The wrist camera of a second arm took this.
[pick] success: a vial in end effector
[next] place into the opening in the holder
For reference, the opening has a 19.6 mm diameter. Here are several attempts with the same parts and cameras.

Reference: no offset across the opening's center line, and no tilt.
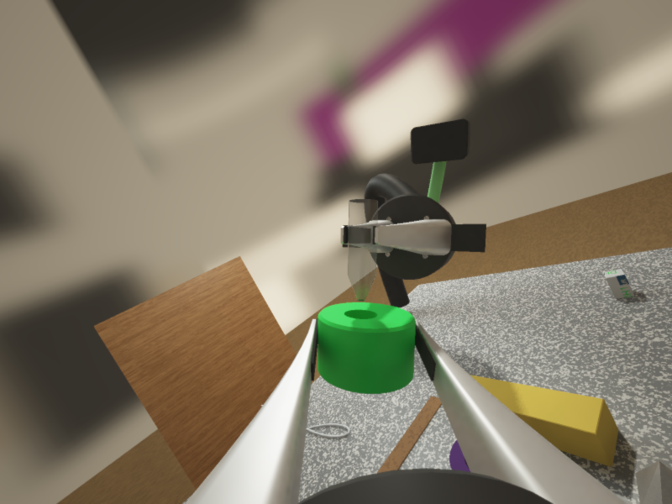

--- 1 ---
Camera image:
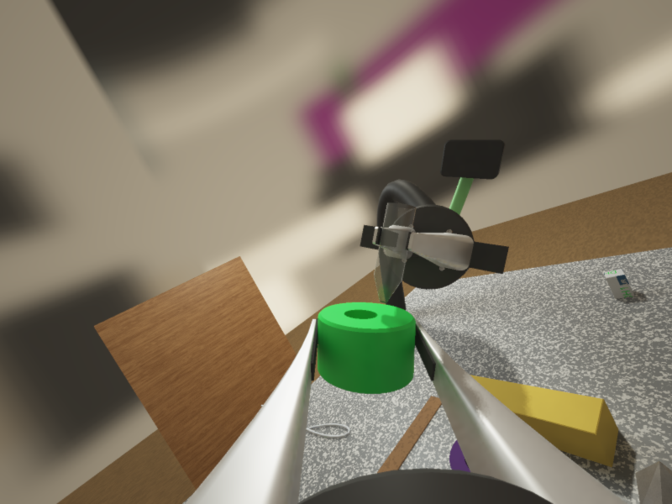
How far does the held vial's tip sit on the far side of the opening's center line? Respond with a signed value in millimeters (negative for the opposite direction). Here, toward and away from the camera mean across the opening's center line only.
4.2

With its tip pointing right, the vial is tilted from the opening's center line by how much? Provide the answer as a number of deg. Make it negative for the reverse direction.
-9
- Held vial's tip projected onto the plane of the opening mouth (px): (382, 313)

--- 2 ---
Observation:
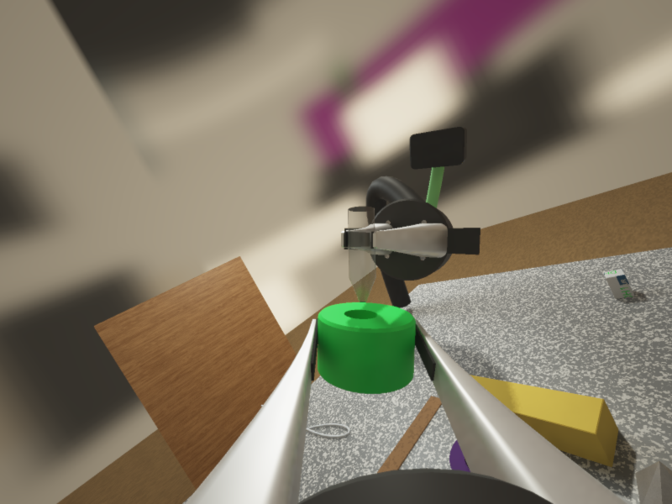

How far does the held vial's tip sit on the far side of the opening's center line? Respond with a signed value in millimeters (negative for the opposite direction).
8.0

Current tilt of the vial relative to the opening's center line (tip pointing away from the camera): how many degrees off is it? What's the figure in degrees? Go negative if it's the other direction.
-6

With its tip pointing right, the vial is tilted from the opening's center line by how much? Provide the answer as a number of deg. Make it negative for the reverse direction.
2
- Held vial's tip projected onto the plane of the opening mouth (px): (362, 310)
